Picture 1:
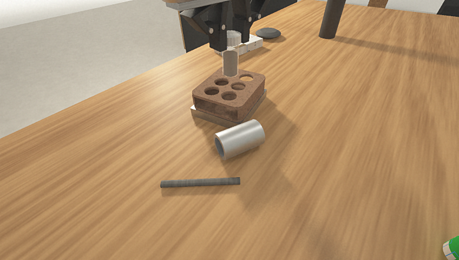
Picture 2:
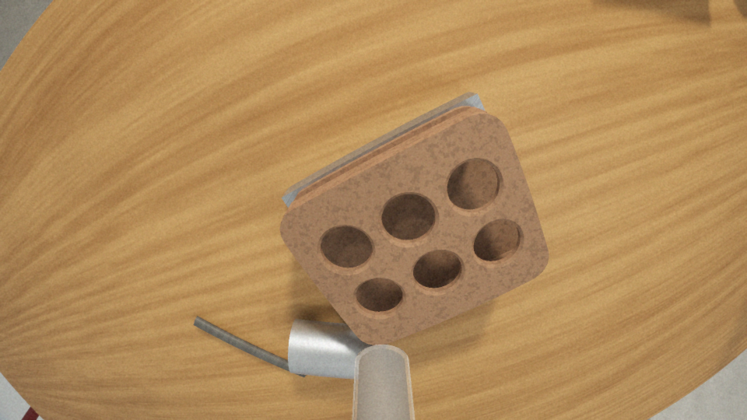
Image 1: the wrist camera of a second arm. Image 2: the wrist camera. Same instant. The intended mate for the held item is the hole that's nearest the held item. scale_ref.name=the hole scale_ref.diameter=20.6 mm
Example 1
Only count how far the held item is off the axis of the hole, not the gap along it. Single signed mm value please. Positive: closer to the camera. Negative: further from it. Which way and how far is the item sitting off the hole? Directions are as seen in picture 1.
2
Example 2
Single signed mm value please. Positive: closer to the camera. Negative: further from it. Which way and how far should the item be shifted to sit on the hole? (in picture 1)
-2
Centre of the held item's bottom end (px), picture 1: (230,74)
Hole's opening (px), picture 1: (229,95)
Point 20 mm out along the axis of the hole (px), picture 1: (228,82)
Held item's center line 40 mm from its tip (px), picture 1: (230,41)
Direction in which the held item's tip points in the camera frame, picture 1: [0.01, 0.73, 0.68]
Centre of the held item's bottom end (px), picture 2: (381,360)
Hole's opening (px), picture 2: (379,299)
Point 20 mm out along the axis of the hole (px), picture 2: (379,331)
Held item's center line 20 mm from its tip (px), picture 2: (383,406)
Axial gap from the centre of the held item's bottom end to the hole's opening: 0.032 m
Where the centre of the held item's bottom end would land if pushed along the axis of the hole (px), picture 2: (380,304)
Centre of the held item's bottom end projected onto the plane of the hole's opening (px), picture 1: (230,96)
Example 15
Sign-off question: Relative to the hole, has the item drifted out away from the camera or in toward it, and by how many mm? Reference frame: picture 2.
Out away from the camera, 3 mm
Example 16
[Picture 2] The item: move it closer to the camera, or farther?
Closer
